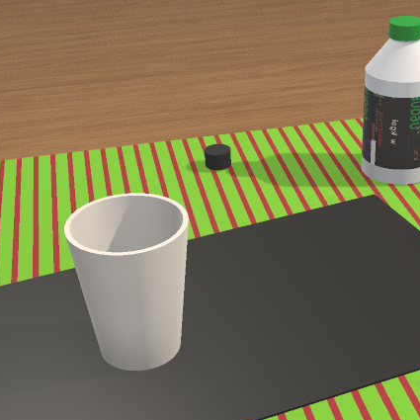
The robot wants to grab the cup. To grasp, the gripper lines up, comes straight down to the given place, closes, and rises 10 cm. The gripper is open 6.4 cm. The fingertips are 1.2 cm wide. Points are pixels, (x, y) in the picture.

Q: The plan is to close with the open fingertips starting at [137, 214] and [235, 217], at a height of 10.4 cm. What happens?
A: The fingers miss it, and close on air.
